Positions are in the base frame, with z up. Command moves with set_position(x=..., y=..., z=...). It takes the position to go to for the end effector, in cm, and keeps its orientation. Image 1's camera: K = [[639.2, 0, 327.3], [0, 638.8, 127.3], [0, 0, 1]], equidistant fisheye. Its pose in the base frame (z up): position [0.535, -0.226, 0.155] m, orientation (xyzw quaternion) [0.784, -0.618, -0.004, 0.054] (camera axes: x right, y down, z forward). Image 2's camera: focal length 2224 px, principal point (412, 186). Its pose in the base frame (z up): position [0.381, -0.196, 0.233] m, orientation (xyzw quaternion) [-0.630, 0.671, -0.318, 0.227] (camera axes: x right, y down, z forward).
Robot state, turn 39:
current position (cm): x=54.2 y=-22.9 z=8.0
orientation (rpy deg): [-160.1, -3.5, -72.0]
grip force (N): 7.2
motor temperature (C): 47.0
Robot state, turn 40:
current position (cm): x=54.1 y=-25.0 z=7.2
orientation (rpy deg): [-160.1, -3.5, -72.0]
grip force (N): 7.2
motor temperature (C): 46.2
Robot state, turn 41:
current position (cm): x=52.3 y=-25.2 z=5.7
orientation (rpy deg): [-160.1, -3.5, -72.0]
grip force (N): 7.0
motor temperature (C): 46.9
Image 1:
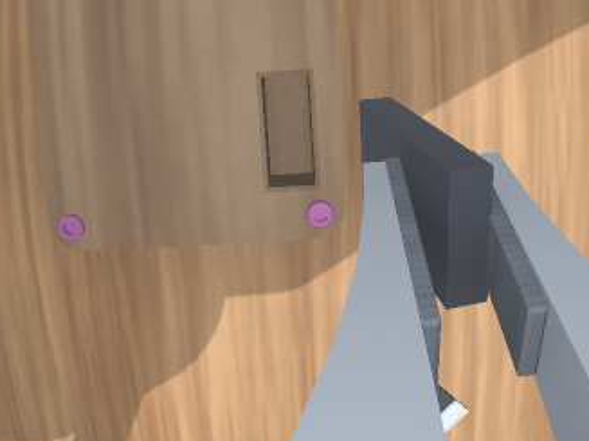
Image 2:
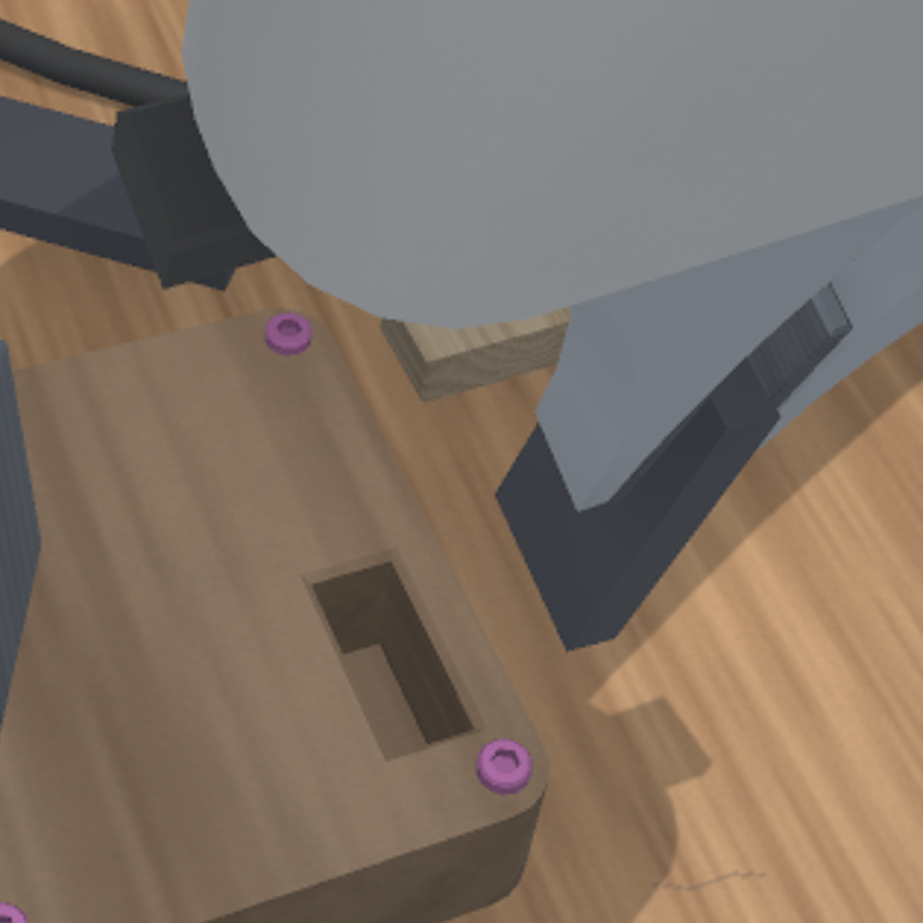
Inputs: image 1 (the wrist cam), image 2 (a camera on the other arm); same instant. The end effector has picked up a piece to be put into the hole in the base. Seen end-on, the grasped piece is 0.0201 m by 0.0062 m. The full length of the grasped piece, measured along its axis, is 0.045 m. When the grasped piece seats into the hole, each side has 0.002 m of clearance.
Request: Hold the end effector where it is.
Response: set_position(x=52.3, y=-25.2, z=5.7)

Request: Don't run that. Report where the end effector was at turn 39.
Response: x=54.2 y=-22.9 z=8.0

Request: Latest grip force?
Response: 7.0 N
